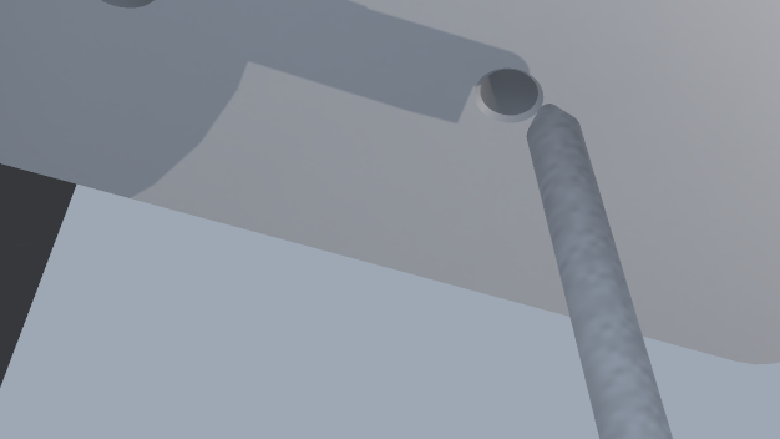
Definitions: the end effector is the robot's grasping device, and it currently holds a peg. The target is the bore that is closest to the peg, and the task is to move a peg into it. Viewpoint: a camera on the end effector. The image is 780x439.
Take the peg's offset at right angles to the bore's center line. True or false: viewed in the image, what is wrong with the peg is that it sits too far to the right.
True
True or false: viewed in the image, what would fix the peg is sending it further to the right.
False
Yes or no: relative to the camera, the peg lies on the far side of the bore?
No
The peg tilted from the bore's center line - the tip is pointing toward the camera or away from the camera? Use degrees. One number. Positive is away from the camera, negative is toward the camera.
-3
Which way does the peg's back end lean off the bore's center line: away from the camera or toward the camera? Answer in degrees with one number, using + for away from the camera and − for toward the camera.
3
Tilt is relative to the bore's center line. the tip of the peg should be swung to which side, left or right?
right
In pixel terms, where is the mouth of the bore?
(508, 96)
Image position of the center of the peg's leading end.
(547, 111)
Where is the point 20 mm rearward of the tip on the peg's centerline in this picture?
(597, 295)
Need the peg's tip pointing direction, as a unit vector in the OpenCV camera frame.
[-0.20, -0.70, 0.68]
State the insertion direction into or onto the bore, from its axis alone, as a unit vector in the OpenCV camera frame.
[0.00, -0.67, 0.74]
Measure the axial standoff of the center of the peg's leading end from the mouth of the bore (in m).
0.0037
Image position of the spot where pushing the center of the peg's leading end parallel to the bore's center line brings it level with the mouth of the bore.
(548, 85)
